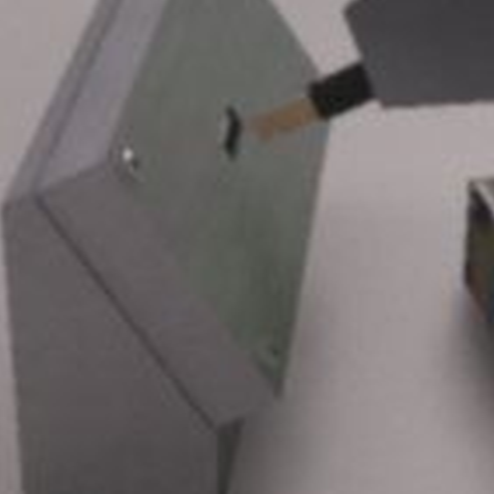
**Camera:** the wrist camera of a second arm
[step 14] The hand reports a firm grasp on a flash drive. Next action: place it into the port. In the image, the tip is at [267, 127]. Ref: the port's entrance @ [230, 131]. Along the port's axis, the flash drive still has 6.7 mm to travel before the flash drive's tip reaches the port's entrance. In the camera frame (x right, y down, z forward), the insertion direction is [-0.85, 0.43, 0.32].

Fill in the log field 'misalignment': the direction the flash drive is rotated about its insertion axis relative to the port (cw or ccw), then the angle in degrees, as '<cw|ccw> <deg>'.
cw 26

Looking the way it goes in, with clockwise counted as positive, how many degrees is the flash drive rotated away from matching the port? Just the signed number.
+26

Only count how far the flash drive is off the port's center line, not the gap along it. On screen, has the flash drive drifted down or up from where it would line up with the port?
Down

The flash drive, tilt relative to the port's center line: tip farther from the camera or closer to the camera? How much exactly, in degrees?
0 deg
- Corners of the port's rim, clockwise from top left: [227, 102], [243, 124], [233, 160], [217, 138]
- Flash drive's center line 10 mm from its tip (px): [314, 104]
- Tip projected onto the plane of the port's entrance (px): [236, 141]
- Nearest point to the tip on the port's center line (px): [261, 116]
